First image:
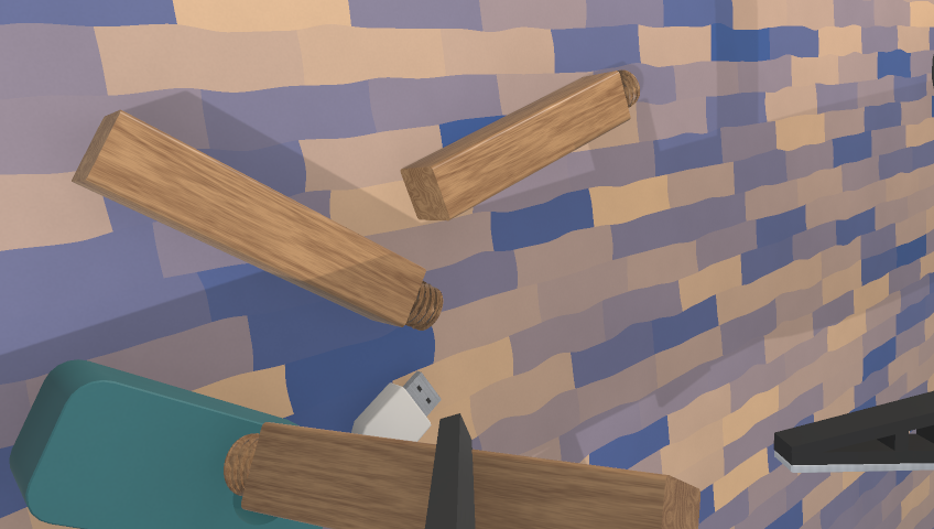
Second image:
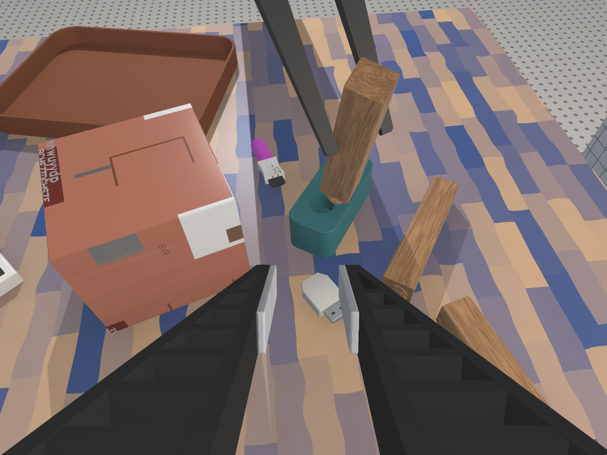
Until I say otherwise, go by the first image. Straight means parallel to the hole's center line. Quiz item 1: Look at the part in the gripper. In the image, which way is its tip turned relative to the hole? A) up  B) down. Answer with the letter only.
B
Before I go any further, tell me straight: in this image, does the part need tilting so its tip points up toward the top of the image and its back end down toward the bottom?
Yes
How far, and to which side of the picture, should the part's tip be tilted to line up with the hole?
17° to the right
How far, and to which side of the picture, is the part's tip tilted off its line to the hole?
17° to the left
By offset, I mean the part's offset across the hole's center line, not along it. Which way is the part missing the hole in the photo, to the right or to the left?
It's missing it to the left.
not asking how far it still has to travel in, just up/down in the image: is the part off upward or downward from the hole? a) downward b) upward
b
